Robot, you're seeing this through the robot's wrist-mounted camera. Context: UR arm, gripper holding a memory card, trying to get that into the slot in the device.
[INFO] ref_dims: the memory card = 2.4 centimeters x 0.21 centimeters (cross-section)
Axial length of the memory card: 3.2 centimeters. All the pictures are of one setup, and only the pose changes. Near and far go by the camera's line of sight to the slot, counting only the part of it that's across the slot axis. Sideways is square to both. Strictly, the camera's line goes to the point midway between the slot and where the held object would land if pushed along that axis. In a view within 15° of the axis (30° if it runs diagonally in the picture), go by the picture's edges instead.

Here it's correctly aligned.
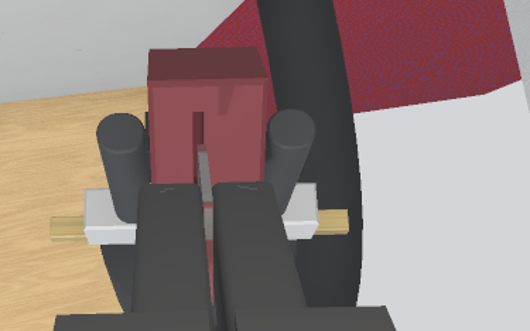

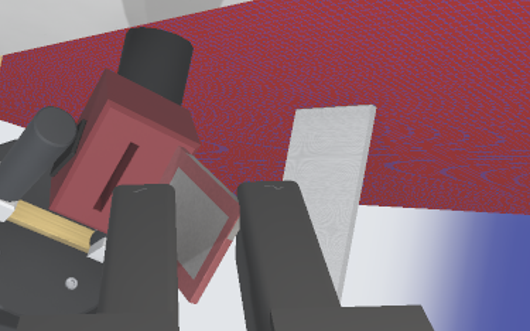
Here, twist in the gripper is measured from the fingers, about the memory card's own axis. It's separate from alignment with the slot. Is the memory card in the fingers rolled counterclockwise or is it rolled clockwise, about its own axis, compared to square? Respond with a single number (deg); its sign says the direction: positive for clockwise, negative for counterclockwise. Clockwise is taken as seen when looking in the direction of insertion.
31

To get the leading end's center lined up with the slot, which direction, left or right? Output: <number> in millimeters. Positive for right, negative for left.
-11

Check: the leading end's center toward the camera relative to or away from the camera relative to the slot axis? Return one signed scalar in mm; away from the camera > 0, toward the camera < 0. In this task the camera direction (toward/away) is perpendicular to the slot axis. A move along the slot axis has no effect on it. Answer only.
-16

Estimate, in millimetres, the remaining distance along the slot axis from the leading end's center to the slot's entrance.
42 mm

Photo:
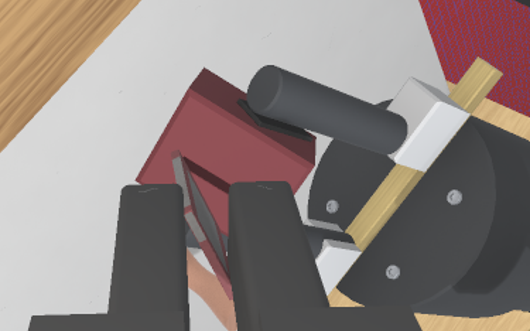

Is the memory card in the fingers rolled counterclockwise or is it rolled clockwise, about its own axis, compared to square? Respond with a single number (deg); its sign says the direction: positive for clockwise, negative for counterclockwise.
-24

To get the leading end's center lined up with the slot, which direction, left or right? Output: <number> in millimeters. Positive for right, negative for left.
5

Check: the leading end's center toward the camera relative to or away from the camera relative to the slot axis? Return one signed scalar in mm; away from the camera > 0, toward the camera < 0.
-5

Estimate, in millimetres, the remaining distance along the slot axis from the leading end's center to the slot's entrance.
23 mm

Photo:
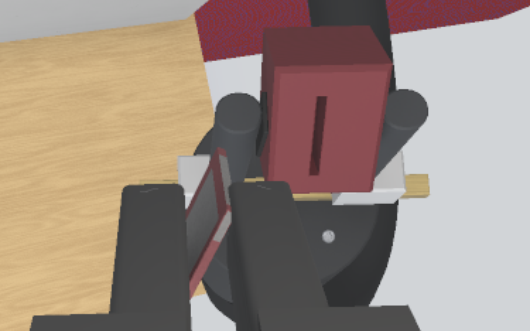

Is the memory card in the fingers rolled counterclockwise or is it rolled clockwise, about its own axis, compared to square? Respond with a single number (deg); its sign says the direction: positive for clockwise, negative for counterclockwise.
24

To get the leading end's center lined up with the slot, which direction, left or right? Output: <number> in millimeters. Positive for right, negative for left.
32

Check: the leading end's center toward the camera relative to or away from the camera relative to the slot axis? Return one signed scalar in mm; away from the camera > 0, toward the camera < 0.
-9

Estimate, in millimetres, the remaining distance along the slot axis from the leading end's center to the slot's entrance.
28 mm

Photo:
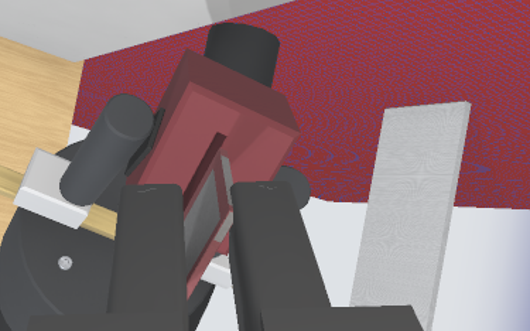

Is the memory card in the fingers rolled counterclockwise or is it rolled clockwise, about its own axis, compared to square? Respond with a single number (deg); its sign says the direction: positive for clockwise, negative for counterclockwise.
27

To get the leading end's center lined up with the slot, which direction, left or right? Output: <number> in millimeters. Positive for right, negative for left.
0

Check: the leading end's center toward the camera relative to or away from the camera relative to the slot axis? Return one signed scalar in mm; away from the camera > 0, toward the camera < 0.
0

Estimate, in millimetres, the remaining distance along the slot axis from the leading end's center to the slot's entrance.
9 mm

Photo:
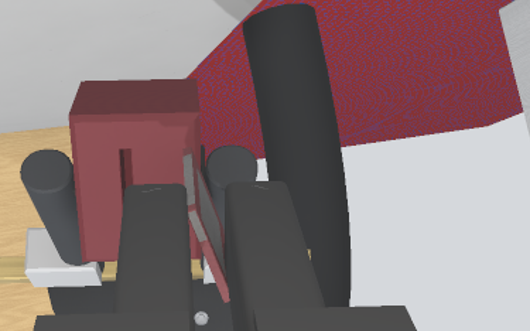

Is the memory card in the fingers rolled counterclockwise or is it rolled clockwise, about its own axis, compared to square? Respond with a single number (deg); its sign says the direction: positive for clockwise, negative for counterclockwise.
-19

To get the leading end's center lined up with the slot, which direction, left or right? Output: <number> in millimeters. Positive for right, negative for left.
-19

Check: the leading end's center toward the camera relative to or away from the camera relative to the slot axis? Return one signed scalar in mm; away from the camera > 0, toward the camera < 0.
-2

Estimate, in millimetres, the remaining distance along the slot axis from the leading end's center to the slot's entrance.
1 mm

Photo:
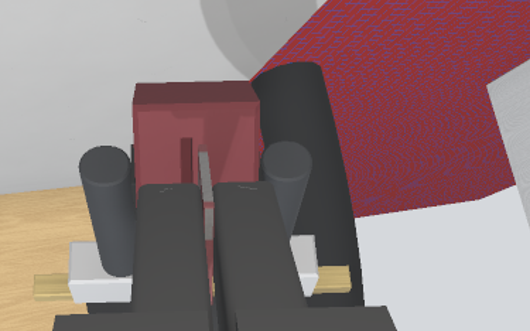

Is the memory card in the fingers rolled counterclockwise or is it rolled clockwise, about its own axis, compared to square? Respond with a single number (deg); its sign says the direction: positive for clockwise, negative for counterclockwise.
1

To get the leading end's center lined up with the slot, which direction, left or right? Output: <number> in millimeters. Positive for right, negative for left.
-3

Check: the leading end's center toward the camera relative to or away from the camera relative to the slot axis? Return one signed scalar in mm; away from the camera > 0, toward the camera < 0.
0

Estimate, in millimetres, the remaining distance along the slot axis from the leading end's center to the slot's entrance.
4 mm

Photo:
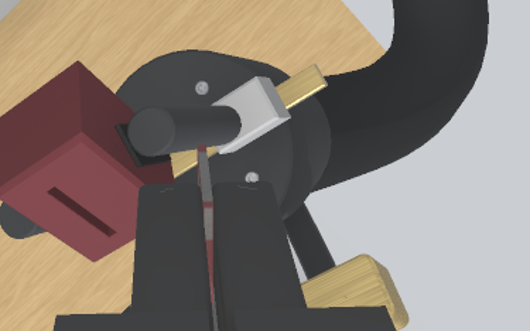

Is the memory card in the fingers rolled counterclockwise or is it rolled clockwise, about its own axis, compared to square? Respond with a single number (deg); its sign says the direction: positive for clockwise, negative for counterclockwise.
0

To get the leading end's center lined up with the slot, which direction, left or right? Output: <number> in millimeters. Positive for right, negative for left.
-31

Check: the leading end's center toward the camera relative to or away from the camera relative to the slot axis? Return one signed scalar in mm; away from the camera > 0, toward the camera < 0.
-14

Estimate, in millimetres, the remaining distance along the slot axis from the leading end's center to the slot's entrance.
10 mm
